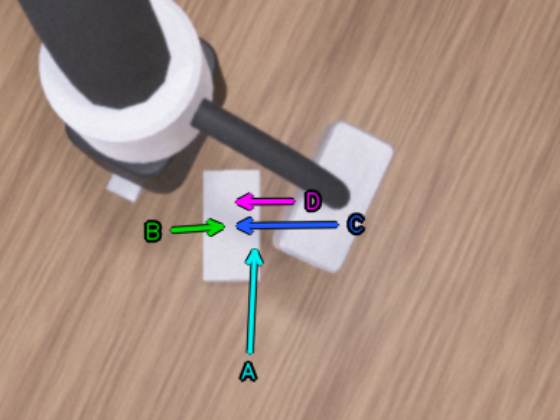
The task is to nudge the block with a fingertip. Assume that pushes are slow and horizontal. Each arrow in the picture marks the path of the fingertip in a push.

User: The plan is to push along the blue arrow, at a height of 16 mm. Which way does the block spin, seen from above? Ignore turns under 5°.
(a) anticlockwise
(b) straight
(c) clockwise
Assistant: b
